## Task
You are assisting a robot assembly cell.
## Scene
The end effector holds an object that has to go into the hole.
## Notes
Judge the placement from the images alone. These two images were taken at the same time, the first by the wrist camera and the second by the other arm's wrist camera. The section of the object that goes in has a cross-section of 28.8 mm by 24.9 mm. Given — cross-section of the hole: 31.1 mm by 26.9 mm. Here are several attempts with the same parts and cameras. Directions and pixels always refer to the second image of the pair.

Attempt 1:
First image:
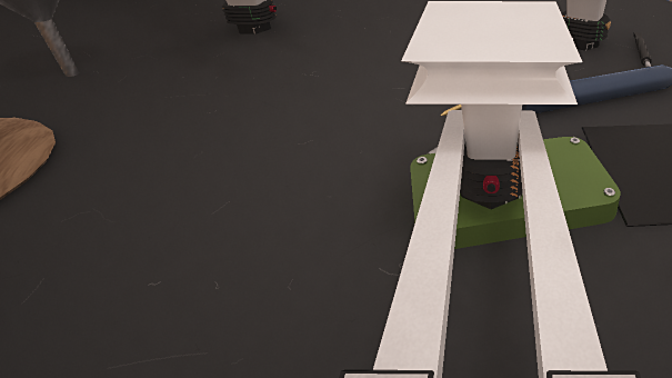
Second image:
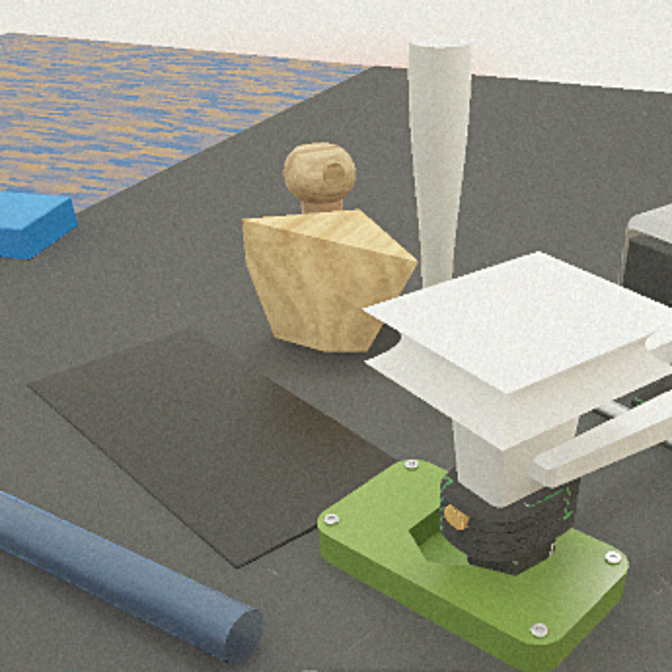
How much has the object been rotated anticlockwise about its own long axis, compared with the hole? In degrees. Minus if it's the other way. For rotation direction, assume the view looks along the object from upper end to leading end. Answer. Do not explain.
-13
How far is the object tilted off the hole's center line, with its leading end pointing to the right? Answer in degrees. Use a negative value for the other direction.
0
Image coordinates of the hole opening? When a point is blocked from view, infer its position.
(460, 535)

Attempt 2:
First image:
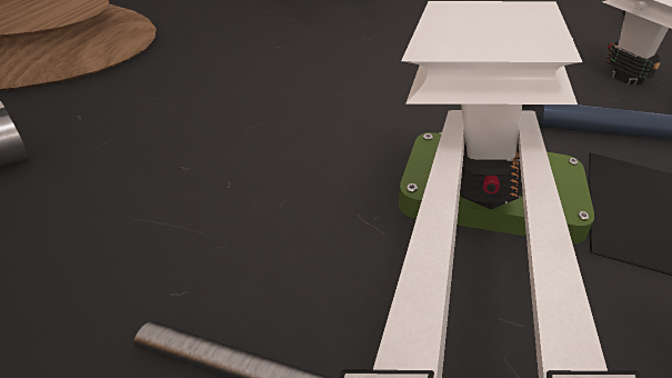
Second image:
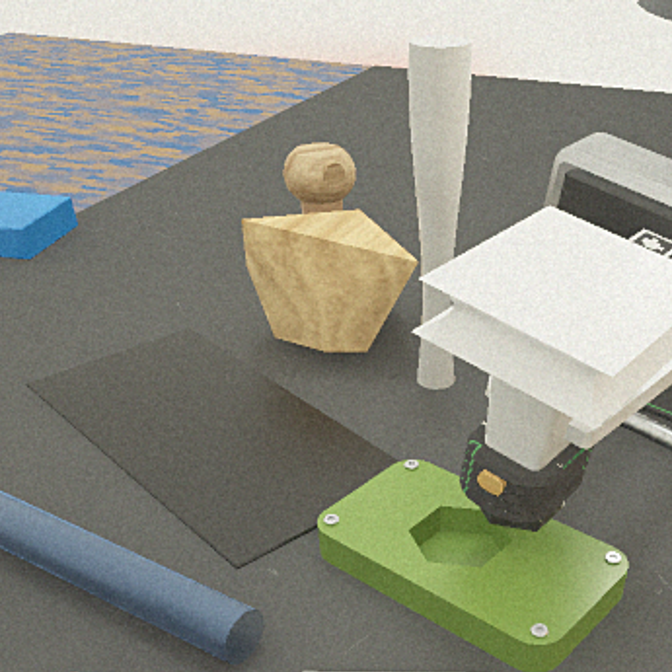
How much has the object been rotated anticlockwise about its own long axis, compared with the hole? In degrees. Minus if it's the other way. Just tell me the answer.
3
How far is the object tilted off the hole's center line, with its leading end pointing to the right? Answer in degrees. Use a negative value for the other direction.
-8
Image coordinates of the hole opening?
(460, 535)

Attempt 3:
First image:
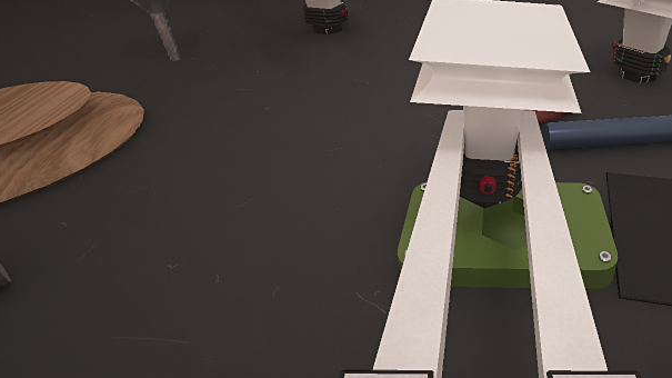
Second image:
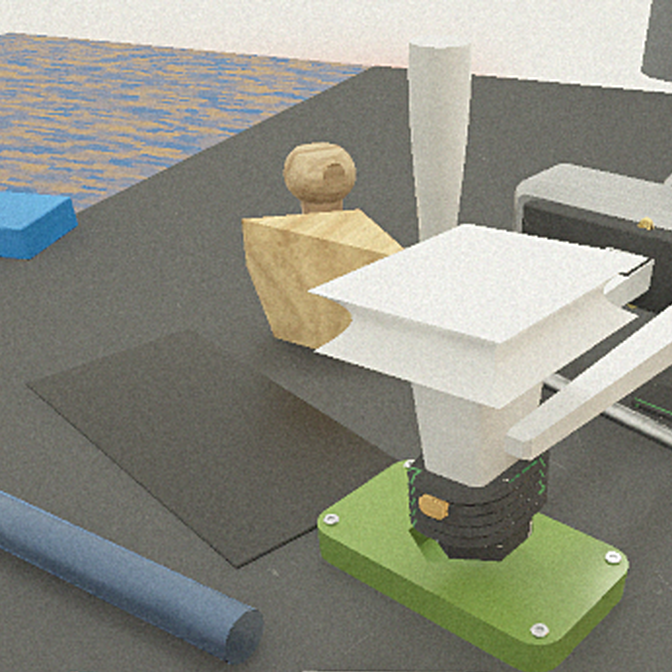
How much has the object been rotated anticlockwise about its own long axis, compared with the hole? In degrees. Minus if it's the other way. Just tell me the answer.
1
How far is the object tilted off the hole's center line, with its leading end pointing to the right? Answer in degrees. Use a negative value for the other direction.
2
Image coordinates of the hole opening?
(460, 535)

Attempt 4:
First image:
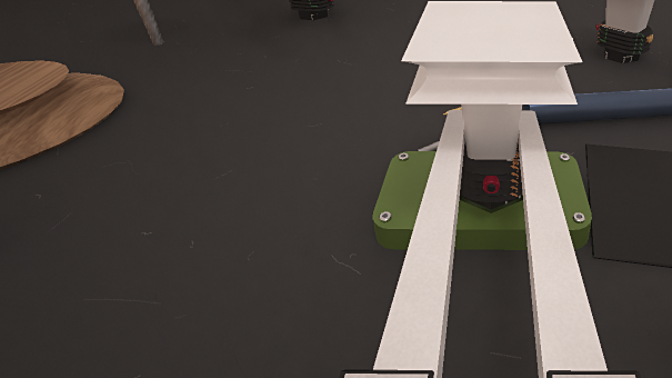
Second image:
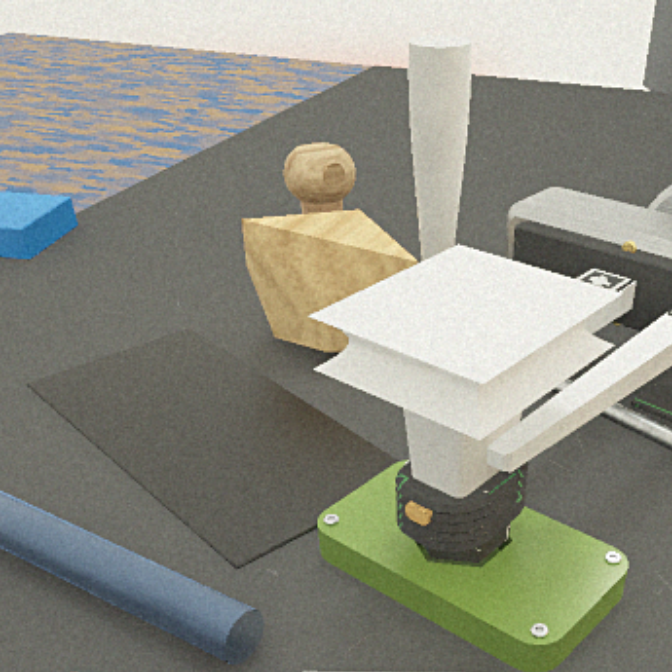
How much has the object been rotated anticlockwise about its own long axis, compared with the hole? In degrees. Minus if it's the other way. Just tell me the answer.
0
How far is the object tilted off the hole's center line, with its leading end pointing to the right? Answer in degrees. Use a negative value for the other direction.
0
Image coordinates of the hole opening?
(460, 535)

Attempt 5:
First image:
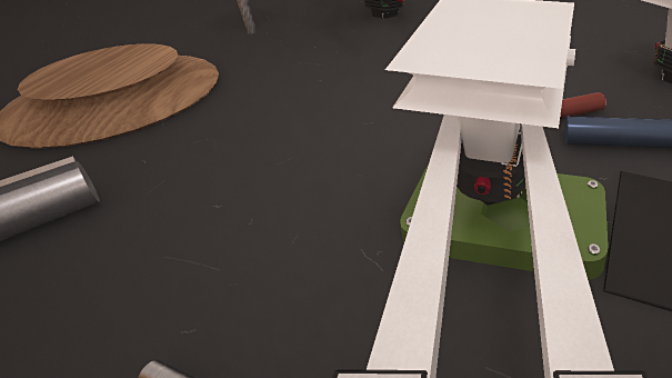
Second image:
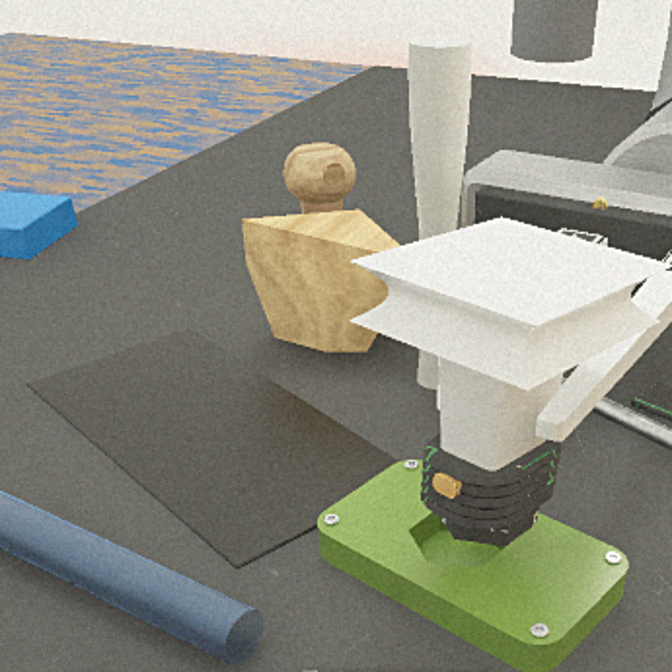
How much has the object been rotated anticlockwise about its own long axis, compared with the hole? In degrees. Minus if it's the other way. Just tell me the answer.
-1
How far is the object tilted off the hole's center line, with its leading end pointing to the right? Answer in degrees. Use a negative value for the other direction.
-3
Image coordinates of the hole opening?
(460, 535)
